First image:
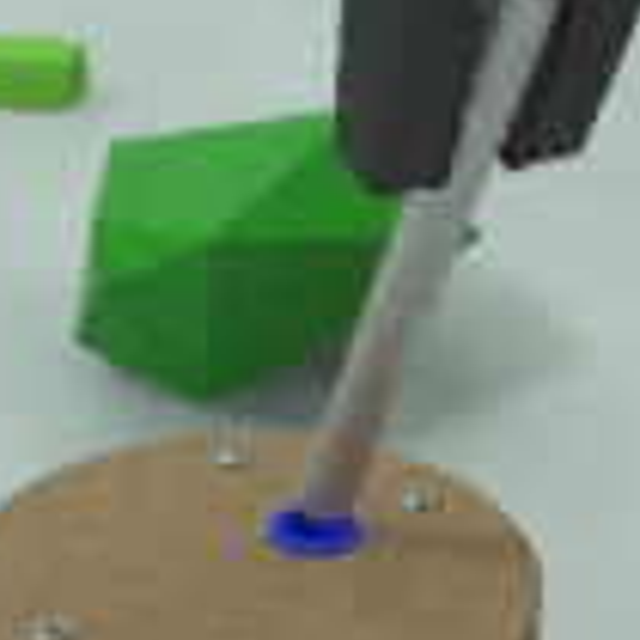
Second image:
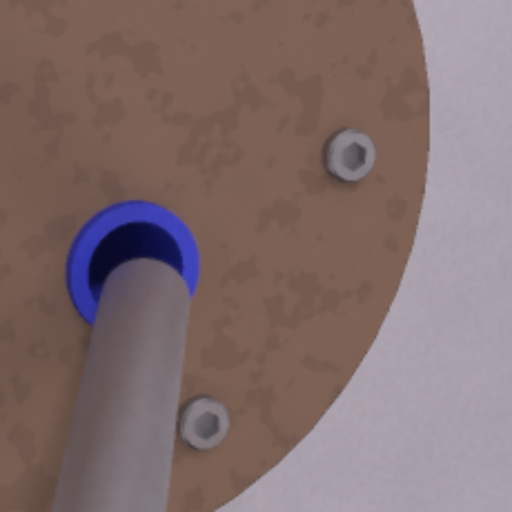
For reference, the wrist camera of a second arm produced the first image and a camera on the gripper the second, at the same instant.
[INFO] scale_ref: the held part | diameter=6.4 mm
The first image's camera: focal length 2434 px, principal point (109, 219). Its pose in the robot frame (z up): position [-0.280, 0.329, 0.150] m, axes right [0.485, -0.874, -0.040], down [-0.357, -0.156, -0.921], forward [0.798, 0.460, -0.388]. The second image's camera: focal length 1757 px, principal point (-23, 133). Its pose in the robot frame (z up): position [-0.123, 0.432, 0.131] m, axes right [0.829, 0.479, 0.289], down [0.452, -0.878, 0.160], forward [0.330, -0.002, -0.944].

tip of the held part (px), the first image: (325, 499)
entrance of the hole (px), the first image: (314, 525)
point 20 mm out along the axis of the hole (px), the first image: (313, 363)
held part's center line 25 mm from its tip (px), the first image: (379, 361)
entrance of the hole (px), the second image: (135, 271)
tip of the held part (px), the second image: (145, 299)
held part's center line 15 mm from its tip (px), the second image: (128, 399)
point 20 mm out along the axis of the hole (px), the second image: (253, 345)
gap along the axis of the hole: 3.6 mm
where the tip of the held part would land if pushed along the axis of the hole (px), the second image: (126, 286)
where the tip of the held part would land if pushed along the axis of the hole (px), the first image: (325, 528)
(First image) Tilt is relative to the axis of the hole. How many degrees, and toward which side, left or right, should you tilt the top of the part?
13 degrees, left
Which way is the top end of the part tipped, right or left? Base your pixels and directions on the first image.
It's tipped right.
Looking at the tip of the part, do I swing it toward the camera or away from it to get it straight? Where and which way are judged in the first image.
Toward
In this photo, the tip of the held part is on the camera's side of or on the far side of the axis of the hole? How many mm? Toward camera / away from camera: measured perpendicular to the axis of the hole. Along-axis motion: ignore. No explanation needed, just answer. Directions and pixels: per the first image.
0.6 mm to the camera's side
